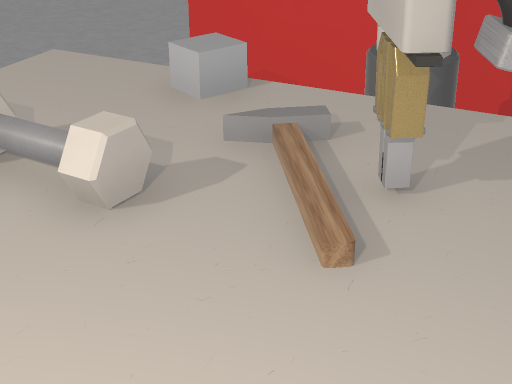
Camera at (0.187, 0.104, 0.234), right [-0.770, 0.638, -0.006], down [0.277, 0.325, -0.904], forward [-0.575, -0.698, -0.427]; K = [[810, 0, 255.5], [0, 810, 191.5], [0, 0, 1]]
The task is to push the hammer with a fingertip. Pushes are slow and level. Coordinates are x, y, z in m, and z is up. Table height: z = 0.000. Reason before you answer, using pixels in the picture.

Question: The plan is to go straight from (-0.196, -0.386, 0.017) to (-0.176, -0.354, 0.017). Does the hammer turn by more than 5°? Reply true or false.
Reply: Center of mass: (288, 131)
Path: (236, 107) to (241, 122)
Looking along the push, its line passes 0.035 m right of the center of mass.
Pushing on the right turns it counterclockwise.
Answer: true
